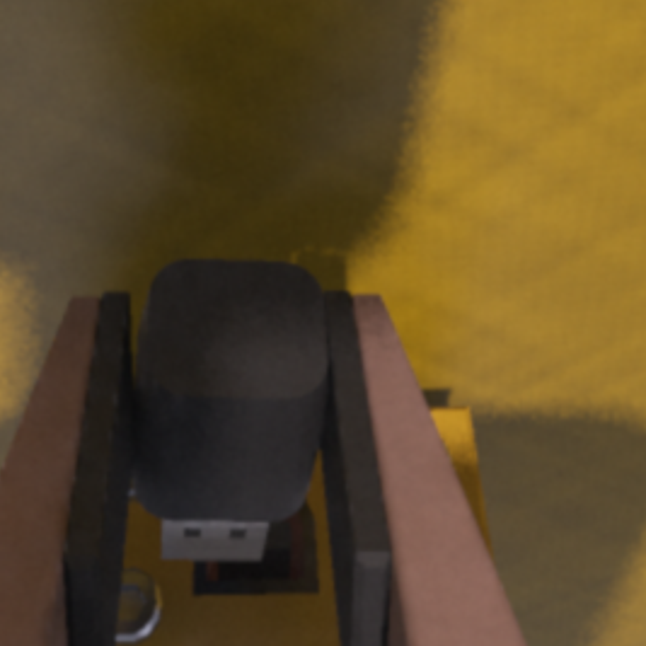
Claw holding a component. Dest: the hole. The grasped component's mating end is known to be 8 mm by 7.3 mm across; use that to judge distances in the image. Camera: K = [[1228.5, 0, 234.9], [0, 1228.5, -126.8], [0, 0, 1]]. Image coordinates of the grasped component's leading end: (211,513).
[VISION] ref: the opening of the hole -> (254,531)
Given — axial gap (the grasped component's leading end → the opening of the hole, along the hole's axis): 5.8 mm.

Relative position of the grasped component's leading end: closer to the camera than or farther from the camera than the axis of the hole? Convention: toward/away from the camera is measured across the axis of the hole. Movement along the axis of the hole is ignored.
Closer

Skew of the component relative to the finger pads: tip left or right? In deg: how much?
4° left

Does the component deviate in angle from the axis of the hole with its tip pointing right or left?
Left

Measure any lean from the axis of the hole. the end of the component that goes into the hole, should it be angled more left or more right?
right
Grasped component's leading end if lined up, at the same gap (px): (255,503)
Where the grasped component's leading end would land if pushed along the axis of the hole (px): (211,541)
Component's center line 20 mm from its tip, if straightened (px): (208,399)
